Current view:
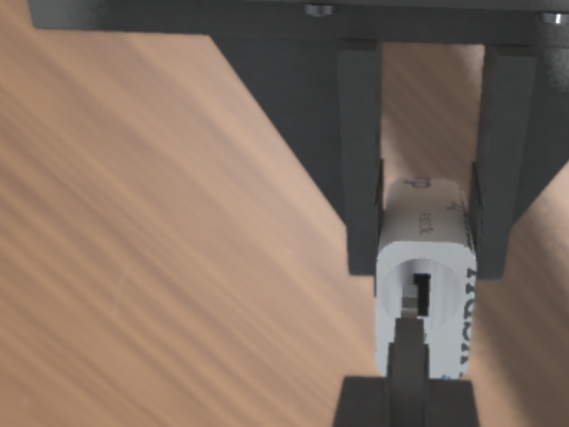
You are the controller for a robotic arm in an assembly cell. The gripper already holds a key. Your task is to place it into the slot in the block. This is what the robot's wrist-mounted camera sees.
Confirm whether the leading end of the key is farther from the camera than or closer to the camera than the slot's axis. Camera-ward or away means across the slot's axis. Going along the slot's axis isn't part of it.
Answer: closer
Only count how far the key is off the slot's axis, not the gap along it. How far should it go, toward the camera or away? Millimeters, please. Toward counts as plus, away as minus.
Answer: -1 mm
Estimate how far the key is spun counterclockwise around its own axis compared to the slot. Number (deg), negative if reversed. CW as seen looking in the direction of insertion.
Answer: 0
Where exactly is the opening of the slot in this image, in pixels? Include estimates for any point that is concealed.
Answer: (421, 295)
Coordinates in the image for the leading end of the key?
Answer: (409, 290)
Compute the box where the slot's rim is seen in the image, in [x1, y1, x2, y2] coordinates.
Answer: [411, 272, 430, 316]
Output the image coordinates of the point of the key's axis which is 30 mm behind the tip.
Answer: (406, 394)
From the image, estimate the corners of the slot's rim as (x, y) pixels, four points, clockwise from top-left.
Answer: (413, 272), (430, 273), (428, 316), (411, 316)
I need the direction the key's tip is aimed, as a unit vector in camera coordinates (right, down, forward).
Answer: [0.02, -0.41, 0.91]
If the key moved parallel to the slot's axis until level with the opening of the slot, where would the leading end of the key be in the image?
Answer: (409, 290)
